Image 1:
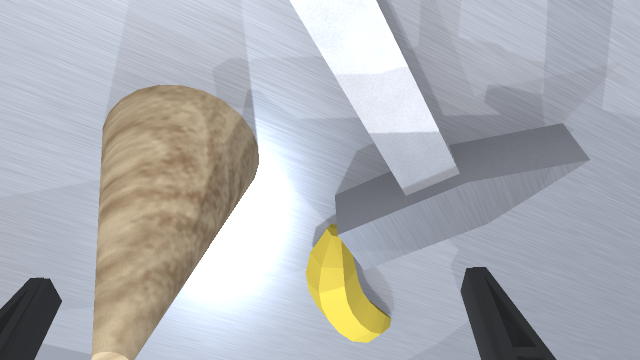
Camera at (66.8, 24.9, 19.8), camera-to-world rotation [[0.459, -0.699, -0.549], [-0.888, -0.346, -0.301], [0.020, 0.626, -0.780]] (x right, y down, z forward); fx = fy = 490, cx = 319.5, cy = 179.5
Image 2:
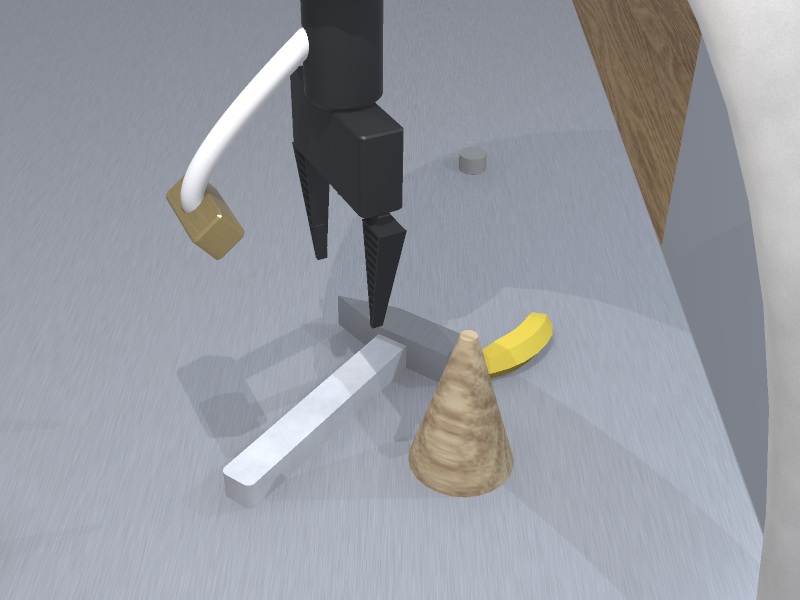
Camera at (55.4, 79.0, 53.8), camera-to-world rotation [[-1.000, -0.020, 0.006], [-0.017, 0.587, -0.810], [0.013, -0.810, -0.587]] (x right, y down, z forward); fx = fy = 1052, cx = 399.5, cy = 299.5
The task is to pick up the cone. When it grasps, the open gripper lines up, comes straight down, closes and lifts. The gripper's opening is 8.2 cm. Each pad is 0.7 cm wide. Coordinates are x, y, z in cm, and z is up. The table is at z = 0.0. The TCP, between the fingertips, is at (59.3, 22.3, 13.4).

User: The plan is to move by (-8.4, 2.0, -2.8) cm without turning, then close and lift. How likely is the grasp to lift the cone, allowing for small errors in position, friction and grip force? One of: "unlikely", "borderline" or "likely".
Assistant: likely

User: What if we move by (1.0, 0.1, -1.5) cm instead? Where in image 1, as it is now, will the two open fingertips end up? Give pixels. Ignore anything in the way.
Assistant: (85, 204) and (469, 195)

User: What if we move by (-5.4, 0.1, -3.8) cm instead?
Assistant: (73, 291) and (329, 284)

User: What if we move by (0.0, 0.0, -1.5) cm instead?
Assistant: (83, 235) and (446, 226)

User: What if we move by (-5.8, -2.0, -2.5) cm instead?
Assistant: (123, 349) and (379, 342)

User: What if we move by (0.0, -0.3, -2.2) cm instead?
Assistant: (107, 220) and (451, 212)

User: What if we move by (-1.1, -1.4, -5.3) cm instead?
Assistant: (168, 184) and (434, 178)
